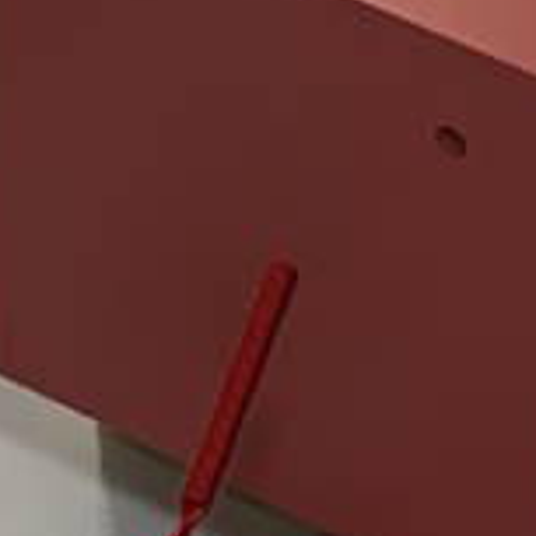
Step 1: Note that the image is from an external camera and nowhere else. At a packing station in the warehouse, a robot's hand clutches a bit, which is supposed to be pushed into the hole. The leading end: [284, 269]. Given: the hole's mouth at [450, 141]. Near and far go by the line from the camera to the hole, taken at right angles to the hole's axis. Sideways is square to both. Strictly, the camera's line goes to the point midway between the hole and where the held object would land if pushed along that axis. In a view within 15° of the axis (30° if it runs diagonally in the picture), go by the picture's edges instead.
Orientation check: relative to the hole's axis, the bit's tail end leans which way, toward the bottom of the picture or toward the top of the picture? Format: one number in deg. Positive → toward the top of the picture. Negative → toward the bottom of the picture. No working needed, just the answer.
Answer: -23
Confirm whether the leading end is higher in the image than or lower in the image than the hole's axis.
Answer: Higher
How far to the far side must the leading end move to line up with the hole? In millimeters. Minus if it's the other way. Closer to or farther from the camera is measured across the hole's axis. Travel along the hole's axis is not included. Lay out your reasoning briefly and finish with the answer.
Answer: Leading end at [284, 269], hole at [450, 141]
Gap along the axis ≈ 27.2 mm
Pushed straight in, it lands at [457, 103]
Its miss has a component of 31.7 px to the near side
Scale that way ≈ 7.12 px/mm
Offset = 31.7 / 7.12 = 4.5 mm
Answer: +4.5
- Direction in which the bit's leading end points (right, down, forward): [0.34, -0.85, 0.41]
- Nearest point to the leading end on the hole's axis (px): [278, 308]
